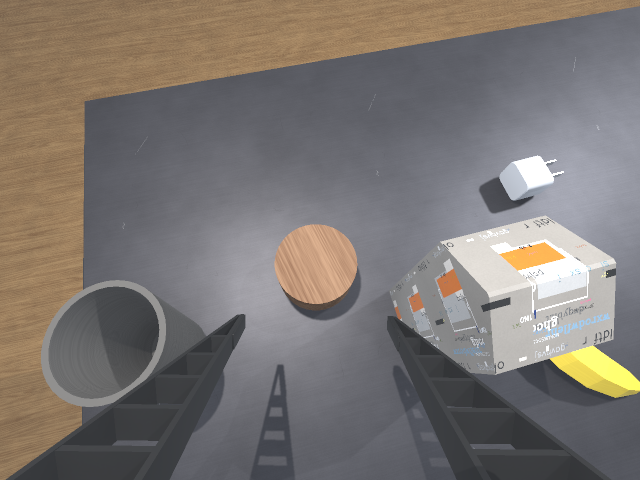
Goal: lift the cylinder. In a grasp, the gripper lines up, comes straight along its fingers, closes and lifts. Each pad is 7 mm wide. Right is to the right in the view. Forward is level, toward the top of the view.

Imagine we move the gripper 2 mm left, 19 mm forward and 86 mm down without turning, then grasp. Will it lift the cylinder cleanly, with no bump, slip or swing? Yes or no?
No
